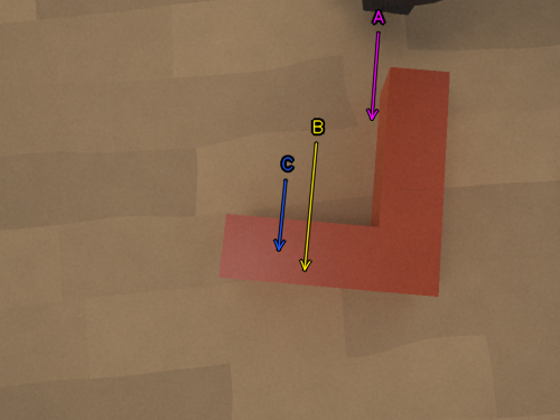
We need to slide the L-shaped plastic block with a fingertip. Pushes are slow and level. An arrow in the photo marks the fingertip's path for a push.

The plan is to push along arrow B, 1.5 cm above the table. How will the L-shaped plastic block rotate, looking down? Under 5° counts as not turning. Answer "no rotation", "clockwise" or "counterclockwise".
counterclockwise
